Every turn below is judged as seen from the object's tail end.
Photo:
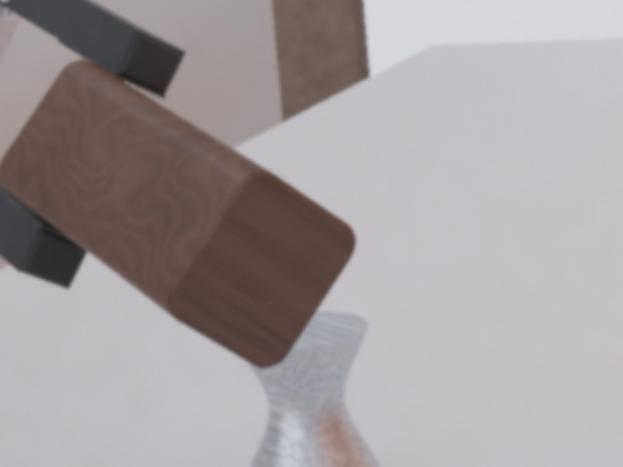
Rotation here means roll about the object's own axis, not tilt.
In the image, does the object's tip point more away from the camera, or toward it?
toward

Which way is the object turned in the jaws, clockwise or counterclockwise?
counterclockwise

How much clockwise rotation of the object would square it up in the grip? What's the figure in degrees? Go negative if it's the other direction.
+9
